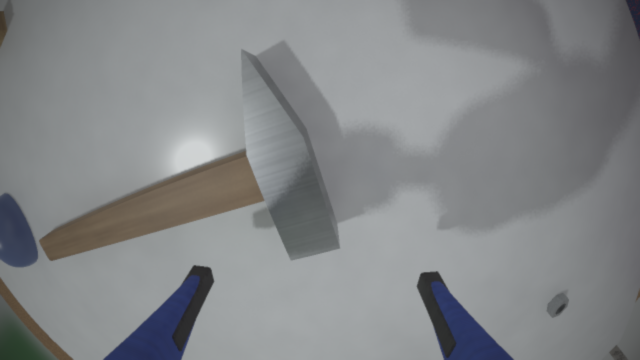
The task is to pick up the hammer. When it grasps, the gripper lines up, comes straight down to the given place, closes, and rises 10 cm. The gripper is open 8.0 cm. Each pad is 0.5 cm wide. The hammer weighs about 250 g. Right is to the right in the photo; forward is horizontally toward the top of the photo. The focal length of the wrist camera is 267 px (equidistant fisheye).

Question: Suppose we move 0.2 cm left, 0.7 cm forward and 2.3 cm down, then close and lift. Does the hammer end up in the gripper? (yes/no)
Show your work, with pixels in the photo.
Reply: Open fingertips: (222, 230) and (400, 235)
Their height above the table: 0.9 cm
Way in: clear.
The fingers overlap it by 1.1 cm from their tips.
Width at the pads: 2.2 cm
Once gripped, the pads press on it about 10° from head-on.
Weight: about 250 g
Center of mass: (255, 181), 3.4 cm horizontally from the middle of where it's gripped
The pads can hold that.
Answer: yes
